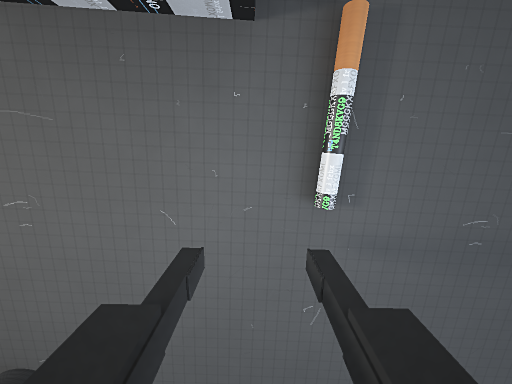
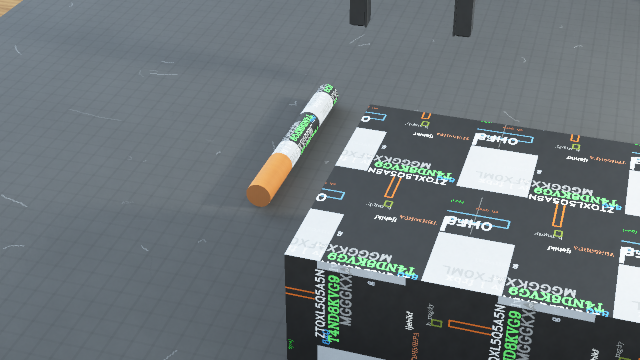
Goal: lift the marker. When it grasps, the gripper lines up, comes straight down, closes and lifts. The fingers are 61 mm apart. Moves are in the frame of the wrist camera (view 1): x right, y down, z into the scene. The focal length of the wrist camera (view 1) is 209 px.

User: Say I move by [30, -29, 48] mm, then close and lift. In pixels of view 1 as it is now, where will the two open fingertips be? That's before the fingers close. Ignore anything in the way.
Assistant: [255, 203] and [328, 204]

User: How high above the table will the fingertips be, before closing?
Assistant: 6 mm

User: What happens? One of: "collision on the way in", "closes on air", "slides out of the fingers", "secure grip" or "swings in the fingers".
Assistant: collision on the way in
